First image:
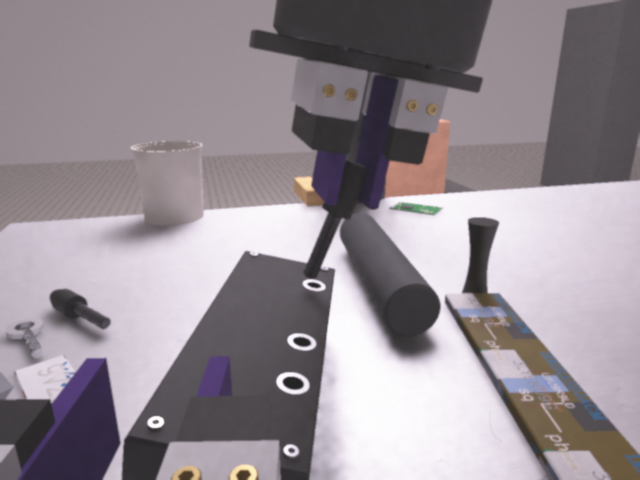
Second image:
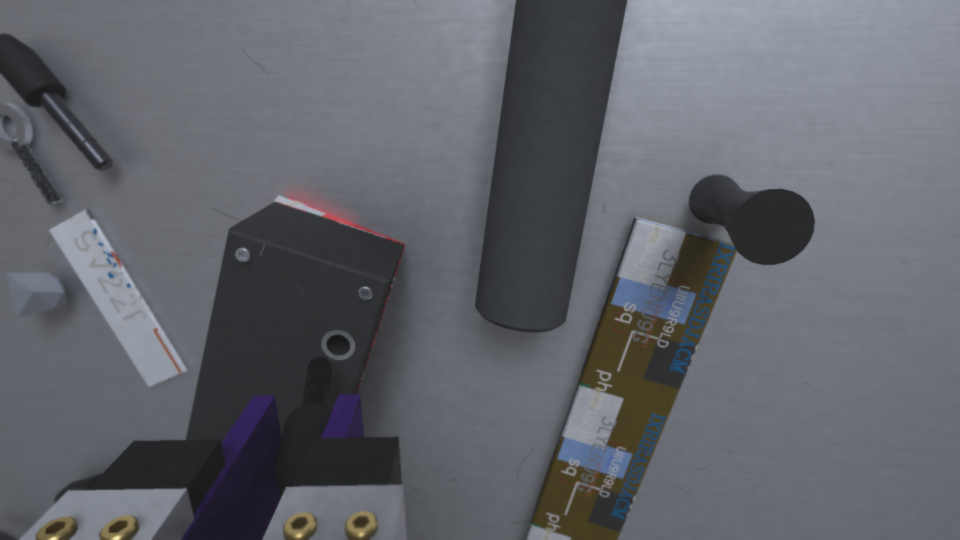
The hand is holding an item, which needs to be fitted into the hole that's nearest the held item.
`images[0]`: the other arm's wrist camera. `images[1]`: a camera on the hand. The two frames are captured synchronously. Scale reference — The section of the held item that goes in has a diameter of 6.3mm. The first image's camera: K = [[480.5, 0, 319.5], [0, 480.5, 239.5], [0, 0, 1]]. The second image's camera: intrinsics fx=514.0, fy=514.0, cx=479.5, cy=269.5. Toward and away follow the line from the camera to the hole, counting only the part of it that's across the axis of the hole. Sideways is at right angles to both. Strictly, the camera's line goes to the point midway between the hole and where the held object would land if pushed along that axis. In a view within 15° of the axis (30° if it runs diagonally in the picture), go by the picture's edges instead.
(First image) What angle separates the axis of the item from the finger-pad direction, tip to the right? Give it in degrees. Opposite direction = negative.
-12
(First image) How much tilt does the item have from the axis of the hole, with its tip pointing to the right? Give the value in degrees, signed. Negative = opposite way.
-11
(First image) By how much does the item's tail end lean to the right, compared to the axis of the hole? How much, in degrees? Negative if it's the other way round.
11
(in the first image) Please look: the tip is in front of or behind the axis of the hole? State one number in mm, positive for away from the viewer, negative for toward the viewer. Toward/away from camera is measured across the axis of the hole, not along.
-4.5
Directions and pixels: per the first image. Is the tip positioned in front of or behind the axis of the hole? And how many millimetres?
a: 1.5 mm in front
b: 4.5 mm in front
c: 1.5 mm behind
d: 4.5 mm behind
b
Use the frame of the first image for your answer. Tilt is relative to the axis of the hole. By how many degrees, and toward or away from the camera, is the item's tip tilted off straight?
5 degrees, toward the camera.
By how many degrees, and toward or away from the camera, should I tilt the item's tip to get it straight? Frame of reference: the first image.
5 degrees, away from the camera.
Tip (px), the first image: (309, 276)
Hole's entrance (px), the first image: (314, 285)
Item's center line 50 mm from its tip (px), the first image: (355, 167)
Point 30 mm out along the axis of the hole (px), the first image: (327, 221)
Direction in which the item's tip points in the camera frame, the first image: [-0.37, 0.89, 0.26]
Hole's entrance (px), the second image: (338, 345)
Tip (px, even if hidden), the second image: (320, 365)
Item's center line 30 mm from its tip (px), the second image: (312, 428)
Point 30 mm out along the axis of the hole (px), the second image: (308, 404)
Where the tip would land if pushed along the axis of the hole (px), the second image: (325, 355)
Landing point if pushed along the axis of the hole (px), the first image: (306, 288)
